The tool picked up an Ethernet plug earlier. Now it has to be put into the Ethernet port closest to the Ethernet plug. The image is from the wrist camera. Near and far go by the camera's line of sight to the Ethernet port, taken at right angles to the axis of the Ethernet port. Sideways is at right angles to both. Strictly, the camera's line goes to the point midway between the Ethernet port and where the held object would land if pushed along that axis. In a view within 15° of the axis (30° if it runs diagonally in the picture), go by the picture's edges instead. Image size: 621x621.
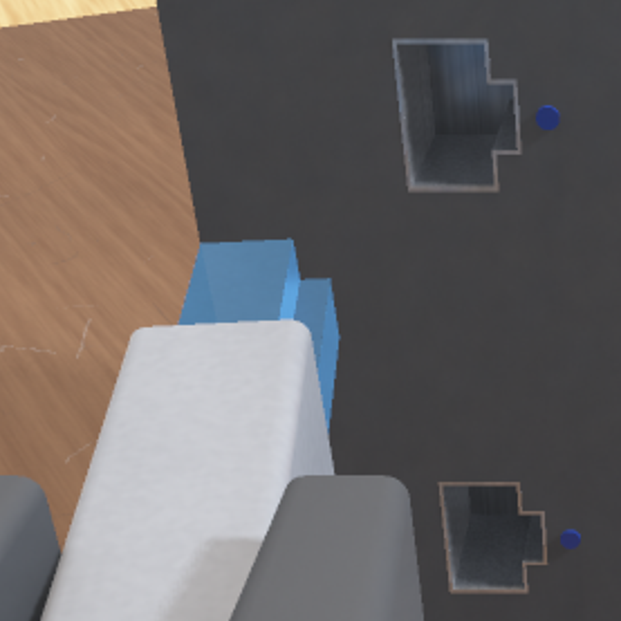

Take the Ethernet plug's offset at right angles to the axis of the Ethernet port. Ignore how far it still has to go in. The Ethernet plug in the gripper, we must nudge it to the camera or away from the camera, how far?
To the camera, 11.9 mm.
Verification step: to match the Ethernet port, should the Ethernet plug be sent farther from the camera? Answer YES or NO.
NO
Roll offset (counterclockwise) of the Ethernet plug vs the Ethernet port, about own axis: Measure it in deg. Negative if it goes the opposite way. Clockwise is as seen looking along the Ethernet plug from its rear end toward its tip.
0.0
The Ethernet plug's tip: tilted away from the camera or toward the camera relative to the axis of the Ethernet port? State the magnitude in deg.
Toward, 1.0°
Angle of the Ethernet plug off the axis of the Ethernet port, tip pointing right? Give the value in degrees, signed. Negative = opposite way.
-8.6
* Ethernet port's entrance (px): [446, 117]
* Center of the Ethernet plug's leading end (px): [260, 310]
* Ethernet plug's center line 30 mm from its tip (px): [213, 551]
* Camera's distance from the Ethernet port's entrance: 14.4 cm
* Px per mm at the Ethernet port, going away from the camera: 11.2
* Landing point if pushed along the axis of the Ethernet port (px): [326, 196]
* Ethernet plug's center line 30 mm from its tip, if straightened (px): [143, 515]
